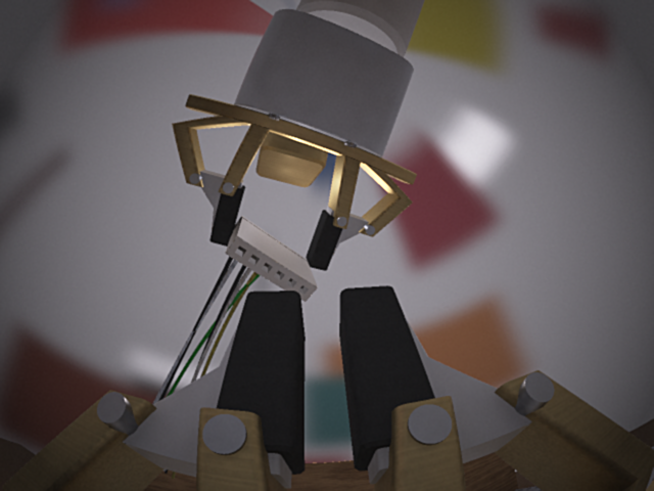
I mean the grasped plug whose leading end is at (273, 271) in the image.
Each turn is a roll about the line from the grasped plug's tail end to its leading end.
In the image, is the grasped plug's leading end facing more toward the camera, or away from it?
Toward
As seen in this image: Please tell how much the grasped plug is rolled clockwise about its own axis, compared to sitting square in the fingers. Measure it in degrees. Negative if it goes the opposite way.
19.6
